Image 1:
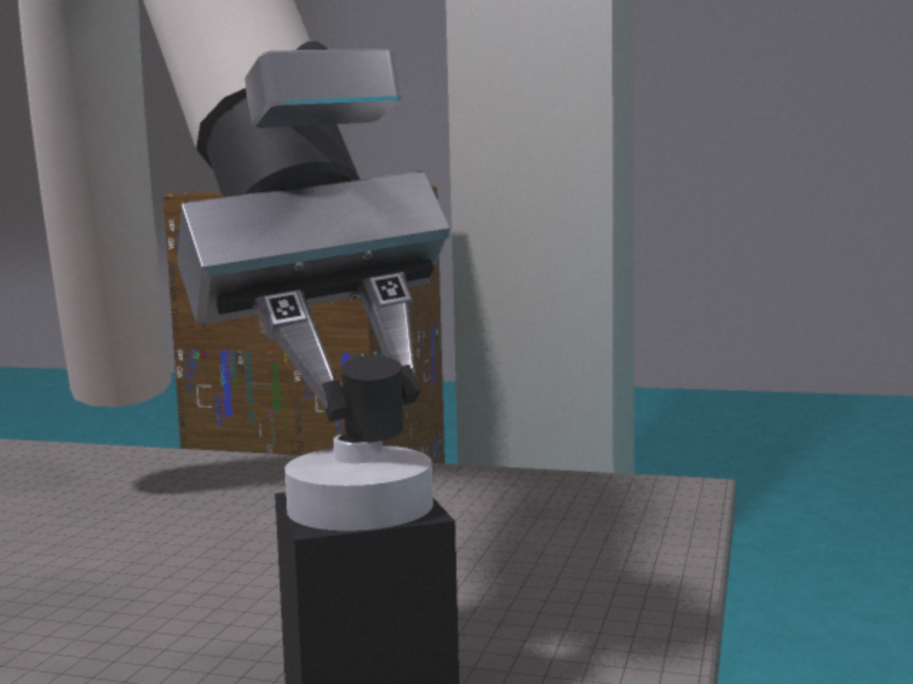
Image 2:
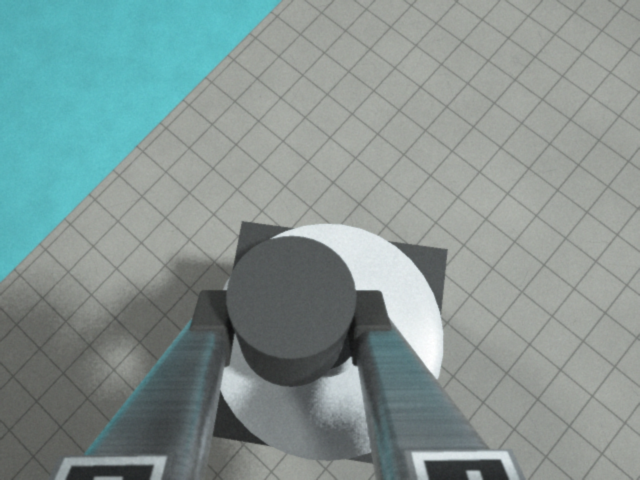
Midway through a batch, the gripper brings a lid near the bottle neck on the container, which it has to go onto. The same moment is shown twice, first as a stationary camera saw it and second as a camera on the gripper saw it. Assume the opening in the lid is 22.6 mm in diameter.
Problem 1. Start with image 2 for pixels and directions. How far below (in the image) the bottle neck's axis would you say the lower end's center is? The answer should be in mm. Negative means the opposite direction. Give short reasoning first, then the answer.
Lower end at (291, 334), bottle neck at (324, 334)
Gap along the axis ≈ 3.2 mm
Pushed straight on, it lands at (292, 334)
Its miss has a component of 0.2 px down in the image
Scale that way ≈ 3.85 px/mm
Offset = 0.2 / 3.85 = 0.1 mm
Answer: 0.1
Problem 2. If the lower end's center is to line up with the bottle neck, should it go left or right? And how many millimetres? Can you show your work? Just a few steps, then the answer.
Lower end at (291, 334), bottle neck at (324, 334)
Gap along the axis ≈ 3.2 mm
Pushed straight on, it lands at (292, 334)
Its miss has a component of 31.3 px left
Scale that way ≈ 3.79 px/mm
Offset = 31.3 / 3.79 = 8.3 mm
Answer: 8.3 mm right
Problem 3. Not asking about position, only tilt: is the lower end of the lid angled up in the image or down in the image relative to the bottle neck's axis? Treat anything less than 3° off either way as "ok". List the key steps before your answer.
Lower end at (291, 334)
30 mm back along its center line: (291, 294)
If it were straight, that would be at (277, 326)
The difference has a component of 32.7 px up in the image
At about 4.91 px/mm, that's 32.7 / 4.91 = 6.7 mm
Its rear end leans asin(6.7 / 30) = 13° that way, so its lower end points down in the image
Answer: Down
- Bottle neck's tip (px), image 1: (357, 437)
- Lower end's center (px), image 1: (374, 428)
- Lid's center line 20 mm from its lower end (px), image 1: (372, 388)
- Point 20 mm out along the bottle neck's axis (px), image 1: (356, 394)
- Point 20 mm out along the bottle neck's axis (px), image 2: (320, 330)
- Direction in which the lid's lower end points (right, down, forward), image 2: [-0.05, 0.43, 0.90]
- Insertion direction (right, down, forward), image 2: [0.05, 0.22, 0.97]
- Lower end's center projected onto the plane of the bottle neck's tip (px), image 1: (374, 435)
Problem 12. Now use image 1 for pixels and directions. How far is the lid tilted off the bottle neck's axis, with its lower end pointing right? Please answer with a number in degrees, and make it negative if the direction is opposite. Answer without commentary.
1
